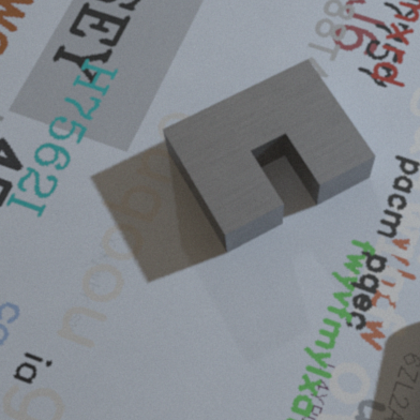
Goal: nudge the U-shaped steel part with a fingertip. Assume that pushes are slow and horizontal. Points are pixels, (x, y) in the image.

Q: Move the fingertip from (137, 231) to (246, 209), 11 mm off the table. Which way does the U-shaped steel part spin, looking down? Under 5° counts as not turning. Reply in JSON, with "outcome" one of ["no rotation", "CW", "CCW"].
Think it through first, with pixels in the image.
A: In the image, it goes mostly right.
The center of mass is at (266, 150).
The push's line passes below the center of mass.
Pushing right, below the center of mass, turns it counterclockwise.
Answer: {"outcome": "CCW"}
